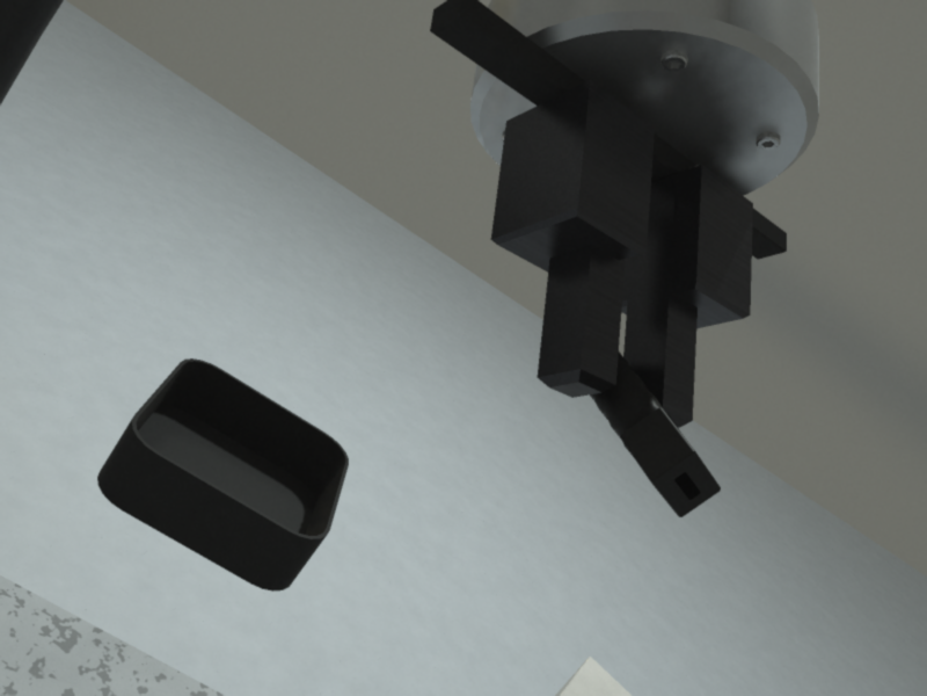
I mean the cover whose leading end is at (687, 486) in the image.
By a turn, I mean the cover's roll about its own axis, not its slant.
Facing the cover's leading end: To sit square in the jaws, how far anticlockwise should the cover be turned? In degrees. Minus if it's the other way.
19
